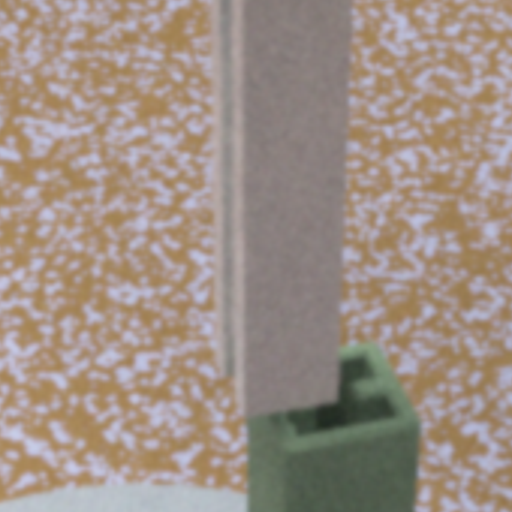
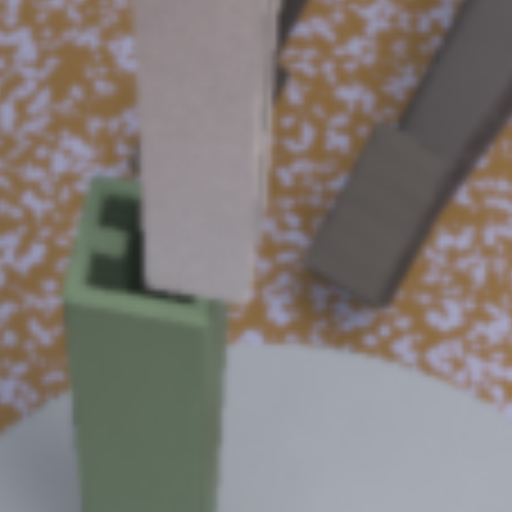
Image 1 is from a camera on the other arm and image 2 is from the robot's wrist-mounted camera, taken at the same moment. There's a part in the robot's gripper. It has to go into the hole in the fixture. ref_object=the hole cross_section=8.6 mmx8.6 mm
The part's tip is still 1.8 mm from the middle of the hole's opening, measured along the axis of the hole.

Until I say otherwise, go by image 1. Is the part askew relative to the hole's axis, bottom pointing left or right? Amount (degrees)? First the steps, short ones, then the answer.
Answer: Bottom at (275, 380)
30 mm back along its center line: (280, 40)
If it were straight, that would be at (276, 43)
The difference has a component of 3.5 px right
At about 14.0 px/mm, that's 3.5 / 14.0 = 0.2 mm
Its tail end leans asin(0.2 / 30) = 0° that way
Answer: 0°
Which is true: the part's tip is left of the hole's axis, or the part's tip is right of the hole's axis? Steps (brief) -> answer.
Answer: Bottom at (275, 380), hole at (332, 392)
Gap along the axis ≈ 1.8 mm
Pushed straight in, it lands at (275, 397)
Its miss has a component of 56.8 px left
Scale that way ≈ 12.06 px/mm
Offset = 56.8 / 12.06 = 4.7 mm
Answer: Left
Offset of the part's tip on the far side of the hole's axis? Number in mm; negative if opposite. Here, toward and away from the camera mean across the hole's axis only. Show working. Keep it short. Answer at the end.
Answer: Image 1: bottom at (275, 380), hole at (332, 392)
Image 2: bottom at (206, 252), hole at (149, 246)
Let g be the gap along the axis, d the offset away from image 1's camera, and s the offset to the right in image 1
s ≈ -4.7 mm
In image 1 it looks 0.8 mm out along the axis: 0.78 g + 0.62 d + 0.01 s = 0.8
In image 2 it looks -0.4 mm out along the axis: 0.54 g - 0.73 d + 0.43 s = -0.4
Solving: g = 1.8 mm, d = -0.9 mm
Answer: -0.9
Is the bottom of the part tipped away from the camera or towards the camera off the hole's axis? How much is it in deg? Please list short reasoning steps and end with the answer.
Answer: If it were straight, the part would be seen about 52° from end-on
It's seen about 53° from end-on
Its tail end leans 53 - 52 = 1° away from the camera, so its bottom points towards the camera
Answer: Towards, 1°
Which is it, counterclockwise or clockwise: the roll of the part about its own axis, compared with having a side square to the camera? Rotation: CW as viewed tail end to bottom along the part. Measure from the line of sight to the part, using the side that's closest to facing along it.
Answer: Counterclockwise
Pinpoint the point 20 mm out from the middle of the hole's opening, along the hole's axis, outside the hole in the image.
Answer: (338, 182)
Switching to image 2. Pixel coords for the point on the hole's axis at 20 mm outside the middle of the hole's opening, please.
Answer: (146, 87)
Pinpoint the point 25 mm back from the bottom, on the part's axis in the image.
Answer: (208, 48)
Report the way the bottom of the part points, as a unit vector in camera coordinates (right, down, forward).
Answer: [-0.01, 0.32, 0.95]
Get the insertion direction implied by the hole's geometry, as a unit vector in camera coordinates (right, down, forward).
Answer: [-0.03, 0.33, 0.94]
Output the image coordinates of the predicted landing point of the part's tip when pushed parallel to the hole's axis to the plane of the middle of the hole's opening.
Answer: (206, 264)
